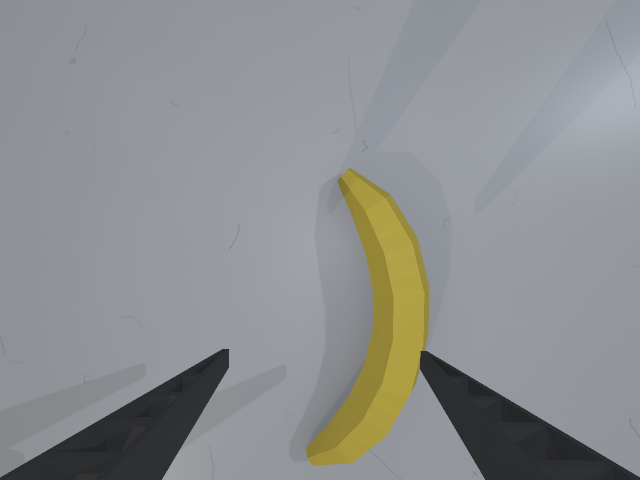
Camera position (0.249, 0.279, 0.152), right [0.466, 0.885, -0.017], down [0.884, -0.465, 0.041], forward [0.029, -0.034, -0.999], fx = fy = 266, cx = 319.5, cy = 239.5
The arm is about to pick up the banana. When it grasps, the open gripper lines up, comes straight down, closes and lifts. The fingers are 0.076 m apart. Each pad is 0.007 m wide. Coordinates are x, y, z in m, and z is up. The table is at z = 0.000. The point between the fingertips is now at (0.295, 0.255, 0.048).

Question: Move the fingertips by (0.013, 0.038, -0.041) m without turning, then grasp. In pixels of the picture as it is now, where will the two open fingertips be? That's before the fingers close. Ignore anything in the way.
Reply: (328, 311) and (467, 312)

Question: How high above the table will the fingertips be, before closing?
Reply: 0.007 m

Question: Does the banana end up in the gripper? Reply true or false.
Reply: true

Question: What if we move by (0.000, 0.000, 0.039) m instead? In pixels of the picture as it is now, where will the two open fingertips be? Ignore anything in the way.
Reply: (172, 434) and (477, 438)

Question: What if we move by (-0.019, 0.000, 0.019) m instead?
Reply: (180, 334) and (413, 336)

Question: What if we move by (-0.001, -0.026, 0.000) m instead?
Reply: (172, 385) and (360, 388)

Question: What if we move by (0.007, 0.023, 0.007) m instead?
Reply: (285, 355) and (492, 357)

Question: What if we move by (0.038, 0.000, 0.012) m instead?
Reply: (266, 466) and (481, 470)
